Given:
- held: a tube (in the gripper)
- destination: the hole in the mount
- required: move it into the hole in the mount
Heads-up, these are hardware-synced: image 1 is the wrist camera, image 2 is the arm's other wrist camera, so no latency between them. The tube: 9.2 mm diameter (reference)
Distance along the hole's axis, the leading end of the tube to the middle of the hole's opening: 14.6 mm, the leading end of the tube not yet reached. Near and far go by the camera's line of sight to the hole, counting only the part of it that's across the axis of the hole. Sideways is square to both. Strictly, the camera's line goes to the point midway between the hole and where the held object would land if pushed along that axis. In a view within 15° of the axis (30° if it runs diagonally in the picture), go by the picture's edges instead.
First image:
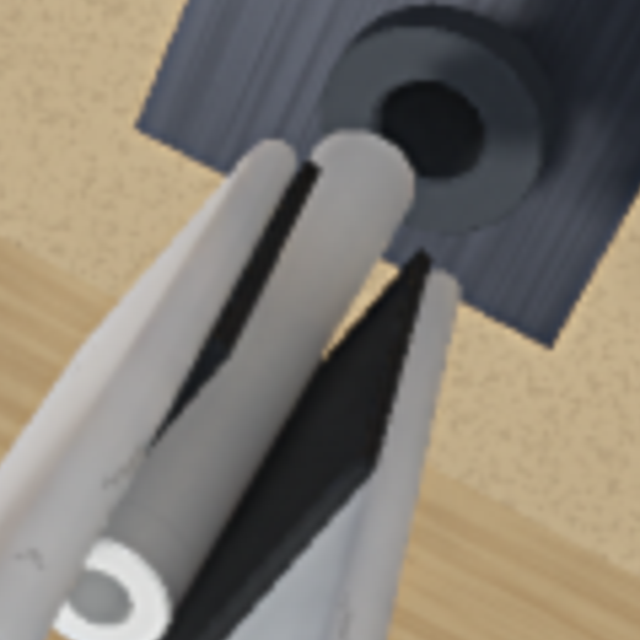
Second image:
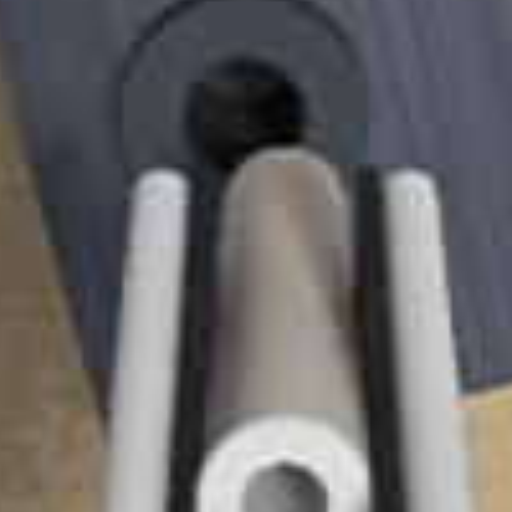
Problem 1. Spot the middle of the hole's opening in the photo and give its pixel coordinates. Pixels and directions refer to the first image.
(429, 134)
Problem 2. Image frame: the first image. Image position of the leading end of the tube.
(362, 178)
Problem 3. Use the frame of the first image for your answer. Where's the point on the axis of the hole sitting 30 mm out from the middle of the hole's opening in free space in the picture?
(304, 327)
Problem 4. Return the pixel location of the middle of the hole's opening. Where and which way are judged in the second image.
(243, 120)
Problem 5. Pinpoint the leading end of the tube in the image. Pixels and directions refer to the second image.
(284, 205)
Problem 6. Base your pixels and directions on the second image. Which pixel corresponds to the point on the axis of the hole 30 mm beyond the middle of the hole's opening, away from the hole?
(244, 245)
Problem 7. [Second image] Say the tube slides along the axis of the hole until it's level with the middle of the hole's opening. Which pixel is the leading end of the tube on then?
(280, 148)
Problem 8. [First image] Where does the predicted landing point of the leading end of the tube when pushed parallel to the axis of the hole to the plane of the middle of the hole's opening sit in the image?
(418, 95)
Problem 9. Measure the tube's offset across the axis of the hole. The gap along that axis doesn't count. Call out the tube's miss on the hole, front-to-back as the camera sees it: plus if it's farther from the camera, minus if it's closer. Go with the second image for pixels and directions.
+2.6 mm
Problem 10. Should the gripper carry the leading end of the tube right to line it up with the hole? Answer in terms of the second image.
no
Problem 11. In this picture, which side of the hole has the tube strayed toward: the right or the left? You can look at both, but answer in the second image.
It has strayed toward the right.
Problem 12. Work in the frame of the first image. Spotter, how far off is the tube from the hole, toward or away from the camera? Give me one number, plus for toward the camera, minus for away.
+2.9 mm
